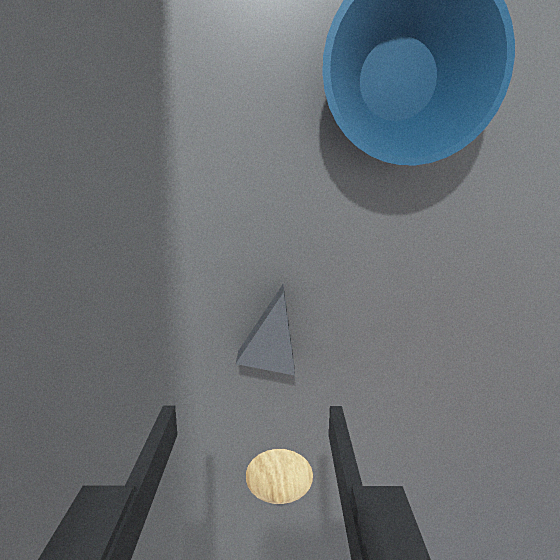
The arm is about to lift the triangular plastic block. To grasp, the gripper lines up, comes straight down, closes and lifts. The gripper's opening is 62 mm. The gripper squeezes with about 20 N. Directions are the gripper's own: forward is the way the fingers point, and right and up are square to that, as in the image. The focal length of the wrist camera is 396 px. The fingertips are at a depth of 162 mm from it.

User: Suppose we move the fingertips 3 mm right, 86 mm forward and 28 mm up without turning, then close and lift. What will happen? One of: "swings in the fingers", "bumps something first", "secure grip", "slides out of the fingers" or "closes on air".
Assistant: secure grip

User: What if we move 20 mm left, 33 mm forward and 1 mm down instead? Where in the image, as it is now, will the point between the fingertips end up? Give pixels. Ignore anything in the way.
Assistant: [217, 377]

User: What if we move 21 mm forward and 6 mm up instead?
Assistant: [255, 379]
